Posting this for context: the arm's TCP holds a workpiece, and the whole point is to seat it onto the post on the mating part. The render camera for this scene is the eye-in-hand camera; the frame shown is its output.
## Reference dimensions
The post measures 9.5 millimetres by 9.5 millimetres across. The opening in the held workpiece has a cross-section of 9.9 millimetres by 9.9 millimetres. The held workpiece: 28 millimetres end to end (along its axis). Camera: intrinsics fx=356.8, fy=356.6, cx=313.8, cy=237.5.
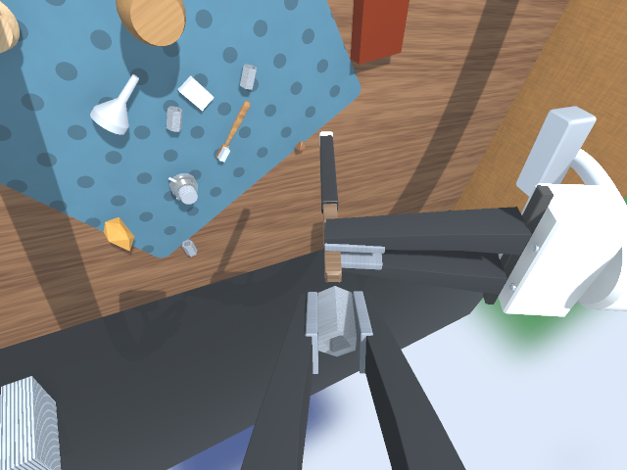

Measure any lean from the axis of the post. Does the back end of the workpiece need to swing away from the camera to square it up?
Yes
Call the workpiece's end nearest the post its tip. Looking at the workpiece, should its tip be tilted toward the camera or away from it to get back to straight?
toward
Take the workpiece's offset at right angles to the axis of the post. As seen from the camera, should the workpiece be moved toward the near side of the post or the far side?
far
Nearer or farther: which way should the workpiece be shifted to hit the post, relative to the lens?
Farther
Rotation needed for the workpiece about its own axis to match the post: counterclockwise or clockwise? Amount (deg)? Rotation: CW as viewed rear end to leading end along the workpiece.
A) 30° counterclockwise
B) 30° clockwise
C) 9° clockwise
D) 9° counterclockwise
B
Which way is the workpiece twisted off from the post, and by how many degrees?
Counterclockwise, 30°
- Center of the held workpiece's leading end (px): [334, 299]
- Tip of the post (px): [333, 278]
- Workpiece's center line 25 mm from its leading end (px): [336, 338]
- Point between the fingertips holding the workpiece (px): [335, 309]
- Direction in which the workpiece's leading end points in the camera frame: [0.00, -0.61, 0.79]
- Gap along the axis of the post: 18 mm
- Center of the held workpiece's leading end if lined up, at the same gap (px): [334, 305]
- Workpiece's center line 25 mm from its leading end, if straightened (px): [336, 342]
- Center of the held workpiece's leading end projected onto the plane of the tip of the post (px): [333, 272]
